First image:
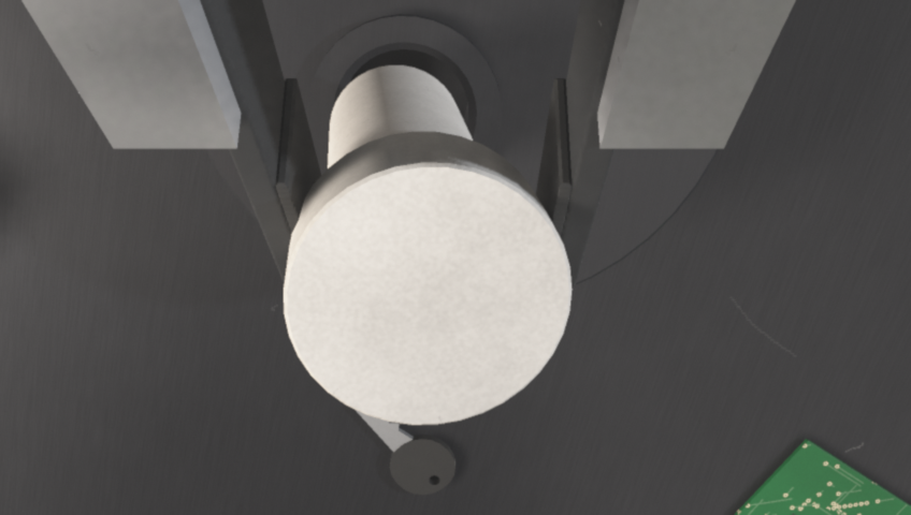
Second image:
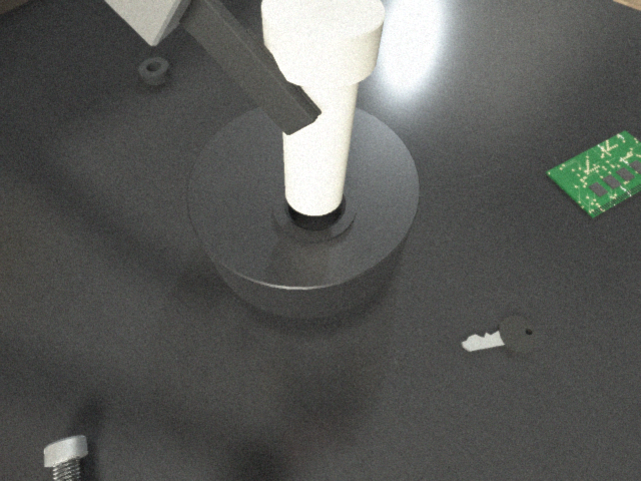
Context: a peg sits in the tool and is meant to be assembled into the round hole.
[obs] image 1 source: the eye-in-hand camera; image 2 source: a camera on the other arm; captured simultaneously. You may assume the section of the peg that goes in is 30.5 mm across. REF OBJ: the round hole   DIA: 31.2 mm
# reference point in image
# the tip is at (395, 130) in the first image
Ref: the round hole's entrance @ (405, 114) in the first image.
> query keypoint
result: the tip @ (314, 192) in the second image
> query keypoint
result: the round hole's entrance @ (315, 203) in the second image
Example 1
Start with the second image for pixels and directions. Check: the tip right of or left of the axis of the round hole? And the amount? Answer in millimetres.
Left, 0.2 mm
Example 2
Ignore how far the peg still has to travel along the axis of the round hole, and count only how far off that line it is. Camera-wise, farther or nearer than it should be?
Nearer
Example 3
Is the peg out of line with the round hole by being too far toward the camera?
Yes
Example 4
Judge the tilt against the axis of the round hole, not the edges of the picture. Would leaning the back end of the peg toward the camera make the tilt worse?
No
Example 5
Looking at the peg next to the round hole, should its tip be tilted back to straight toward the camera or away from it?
Its tip should be tilted back away from the camera.
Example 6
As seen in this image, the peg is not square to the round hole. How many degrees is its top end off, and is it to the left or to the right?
4 degrees, to the right
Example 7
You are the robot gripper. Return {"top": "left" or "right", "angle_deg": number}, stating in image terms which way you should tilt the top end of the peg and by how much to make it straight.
{"top": "left", "angle_deg": 4}
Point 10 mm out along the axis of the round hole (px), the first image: (403, 124)
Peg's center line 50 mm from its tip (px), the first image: (409, 200)
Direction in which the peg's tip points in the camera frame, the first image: [-0.11, -0.38, 0.92]
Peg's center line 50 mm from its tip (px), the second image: (318, 116)
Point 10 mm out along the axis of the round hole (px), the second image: (314, 193)
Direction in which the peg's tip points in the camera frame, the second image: [-0.05, 0.55, 0.83]
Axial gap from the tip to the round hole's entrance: 13.2 mm
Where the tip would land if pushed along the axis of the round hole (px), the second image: (314, 206)
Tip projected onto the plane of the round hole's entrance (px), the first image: (398, 117)
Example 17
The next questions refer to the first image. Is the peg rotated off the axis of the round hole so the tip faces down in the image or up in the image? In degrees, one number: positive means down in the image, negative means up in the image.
-1
